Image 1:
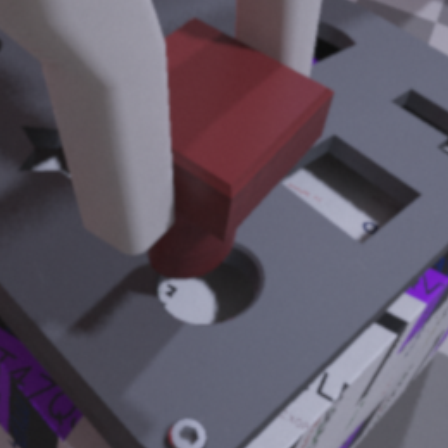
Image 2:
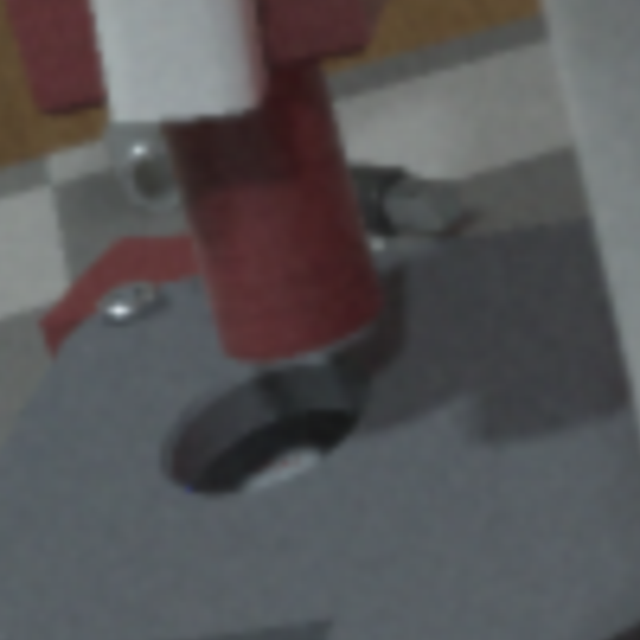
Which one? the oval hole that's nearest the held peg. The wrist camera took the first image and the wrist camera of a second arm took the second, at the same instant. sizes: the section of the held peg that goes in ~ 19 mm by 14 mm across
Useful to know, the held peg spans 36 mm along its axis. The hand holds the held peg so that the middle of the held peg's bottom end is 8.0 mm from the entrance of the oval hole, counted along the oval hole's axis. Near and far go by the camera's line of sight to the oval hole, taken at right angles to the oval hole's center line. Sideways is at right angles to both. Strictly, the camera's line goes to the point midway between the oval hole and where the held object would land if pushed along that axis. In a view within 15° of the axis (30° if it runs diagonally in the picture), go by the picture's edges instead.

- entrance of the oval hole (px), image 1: [211, 279]
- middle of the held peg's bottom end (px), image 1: [192, 238]
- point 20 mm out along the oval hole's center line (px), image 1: [234, 202]
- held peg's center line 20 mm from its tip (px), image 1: [201, 165]
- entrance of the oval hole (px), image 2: [267, 420]
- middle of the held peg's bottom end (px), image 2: [303, 321]
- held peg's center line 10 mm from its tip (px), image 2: [274, 214]
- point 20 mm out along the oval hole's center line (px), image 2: [202, 221]
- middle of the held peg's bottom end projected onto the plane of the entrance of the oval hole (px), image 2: [327, 399]
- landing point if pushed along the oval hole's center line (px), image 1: [184, 267]
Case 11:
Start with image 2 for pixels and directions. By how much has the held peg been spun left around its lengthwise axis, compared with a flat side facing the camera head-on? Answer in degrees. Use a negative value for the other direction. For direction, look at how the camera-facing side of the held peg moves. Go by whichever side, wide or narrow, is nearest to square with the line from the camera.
10.6
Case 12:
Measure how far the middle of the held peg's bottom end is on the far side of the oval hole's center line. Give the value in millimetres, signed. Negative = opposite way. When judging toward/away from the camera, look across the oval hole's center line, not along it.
0
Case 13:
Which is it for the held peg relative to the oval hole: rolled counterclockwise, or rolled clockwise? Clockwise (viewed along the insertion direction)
counterclockwise
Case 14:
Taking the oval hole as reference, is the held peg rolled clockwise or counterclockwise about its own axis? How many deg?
8.6° counterclockwise
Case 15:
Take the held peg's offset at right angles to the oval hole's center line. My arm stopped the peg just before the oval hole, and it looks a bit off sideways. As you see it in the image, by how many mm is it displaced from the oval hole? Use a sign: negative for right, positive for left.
-5 mm
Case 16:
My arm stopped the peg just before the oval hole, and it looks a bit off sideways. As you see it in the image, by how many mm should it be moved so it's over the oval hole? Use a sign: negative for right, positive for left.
+5 mm
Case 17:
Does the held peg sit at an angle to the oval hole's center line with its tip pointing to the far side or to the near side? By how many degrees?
9.4° to the near side
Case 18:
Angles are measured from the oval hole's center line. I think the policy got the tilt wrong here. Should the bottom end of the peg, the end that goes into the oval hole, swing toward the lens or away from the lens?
away
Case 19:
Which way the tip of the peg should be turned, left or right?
It should be turned to the right.
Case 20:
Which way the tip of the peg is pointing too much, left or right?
It points too much to the left.
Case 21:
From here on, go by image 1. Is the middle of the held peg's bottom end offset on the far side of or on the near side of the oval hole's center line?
far side
